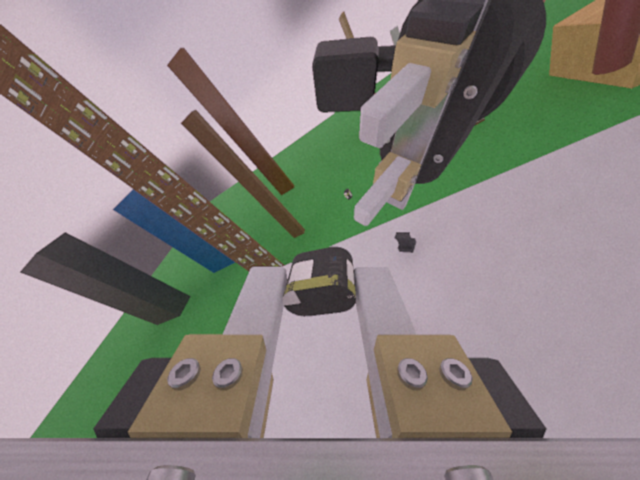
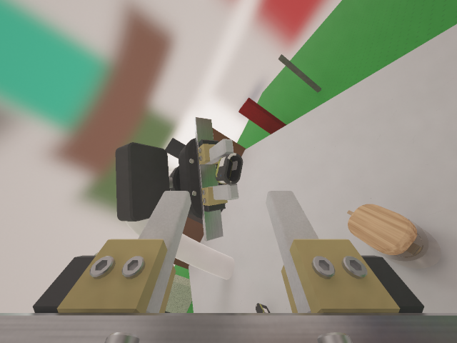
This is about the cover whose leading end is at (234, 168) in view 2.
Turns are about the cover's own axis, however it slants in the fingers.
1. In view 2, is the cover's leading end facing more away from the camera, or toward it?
toward
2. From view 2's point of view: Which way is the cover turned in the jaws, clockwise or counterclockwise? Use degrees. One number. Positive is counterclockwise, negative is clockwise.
-18
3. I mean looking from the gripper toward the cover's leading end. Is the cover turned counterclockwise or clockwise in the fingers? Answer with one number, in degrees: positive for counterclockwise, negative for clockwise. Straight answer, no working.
18
